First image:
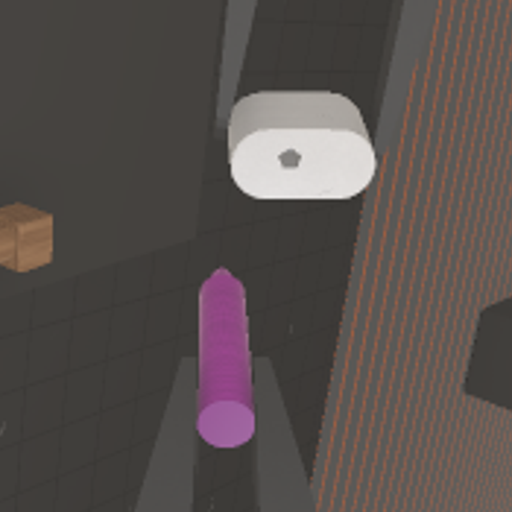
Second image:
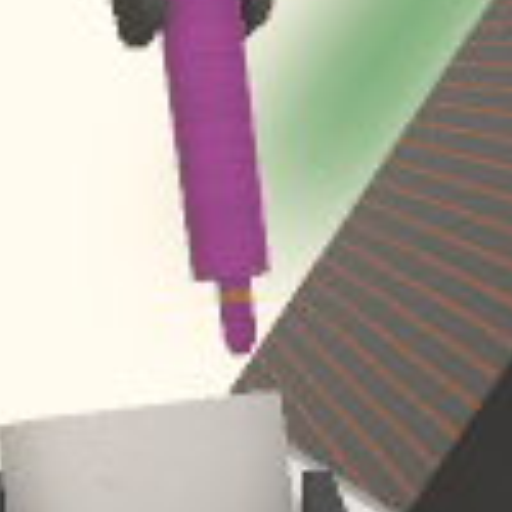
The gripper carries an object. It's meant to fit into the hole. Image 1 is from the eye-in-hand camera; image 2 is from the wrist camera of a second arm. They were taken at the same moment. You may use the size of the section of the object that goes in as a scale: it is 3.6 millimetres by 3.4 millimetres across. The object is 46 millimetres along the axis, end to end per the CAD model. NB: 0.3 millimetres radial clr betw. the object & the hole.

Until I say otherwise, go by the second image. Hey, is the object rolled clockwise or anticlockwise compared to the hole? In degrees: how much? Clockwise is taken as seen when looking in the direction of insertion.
Can't tell exactly from this view: probably between 7° clockwise and 31° anticlockwise. A closer look or another angle would help.

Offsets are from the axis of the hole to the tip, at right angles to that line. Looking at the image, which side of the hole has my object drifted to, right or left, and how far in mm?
Right, 7.5 mm

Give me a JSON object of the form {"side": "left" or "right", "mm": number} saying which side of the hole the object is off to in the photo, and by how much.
{"side": "right", "mm": 7.5}

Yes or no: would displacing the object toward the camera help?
Yes

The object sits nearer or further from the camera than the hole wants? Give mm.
Further, 22.5 mm.
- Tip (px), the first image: (221, 271)
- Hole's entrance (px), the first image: (290, 159)
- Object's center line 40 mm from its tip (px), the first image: (225, 402)
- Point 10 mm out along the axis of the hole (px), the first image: (294, 182)
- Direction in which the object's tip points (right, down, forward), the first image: [-0.04, -0.57, 0.82]
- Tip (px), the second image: (240, 354)
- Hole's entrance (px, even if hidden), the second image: (167, 404)
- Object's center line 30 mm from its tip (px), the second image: (205, 65)
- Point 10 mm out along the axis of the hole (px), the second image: (153, 294)
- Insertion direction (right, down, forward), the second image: [0.13, 0.99, 0.02]
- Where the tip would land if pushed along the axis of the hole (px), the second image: (246, 401)
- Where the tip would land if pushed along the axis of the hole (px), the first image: (220, 258)

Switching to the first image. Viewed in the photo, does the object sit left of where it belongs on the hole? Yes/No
Yes
